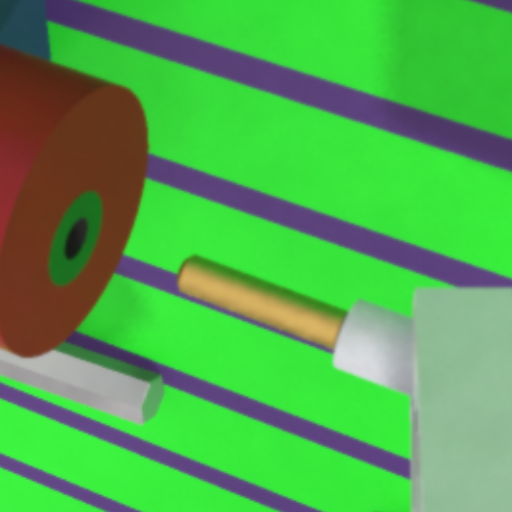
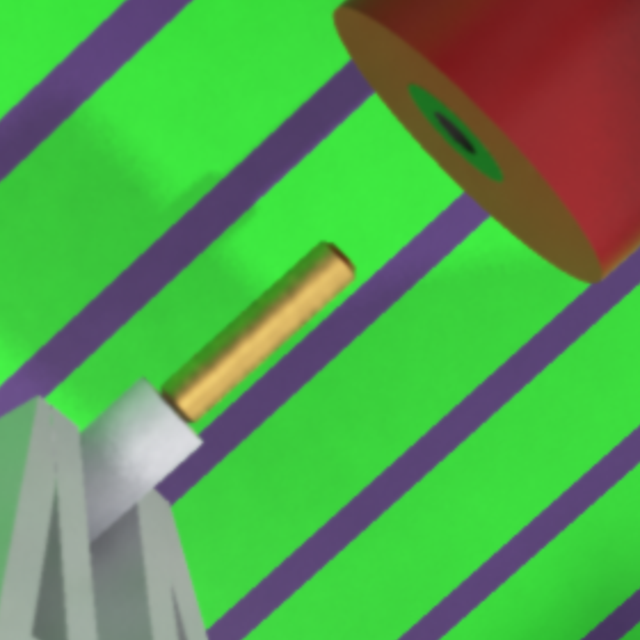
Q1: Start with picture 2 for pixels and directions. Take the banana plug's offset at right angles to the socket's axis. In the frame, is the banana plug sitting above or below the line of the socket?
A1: Below

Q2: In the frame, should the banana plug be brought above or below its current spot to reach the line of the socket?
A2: Above

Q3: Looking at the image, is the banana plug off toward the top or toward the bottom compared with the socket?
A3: It's off toward the bottom of the image.

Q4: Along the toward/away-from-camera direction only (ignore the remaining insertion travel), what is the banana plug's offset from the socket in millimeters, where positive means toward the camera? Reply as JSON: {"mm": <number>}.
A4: {"mm": -0.7}

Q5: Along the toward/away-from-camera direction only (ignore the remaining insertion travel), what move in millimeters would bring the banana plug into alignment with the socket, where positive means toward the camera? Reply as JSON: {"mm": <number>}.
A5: {"mm": 0.7}

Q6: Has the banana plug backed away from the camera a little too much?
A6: Yes
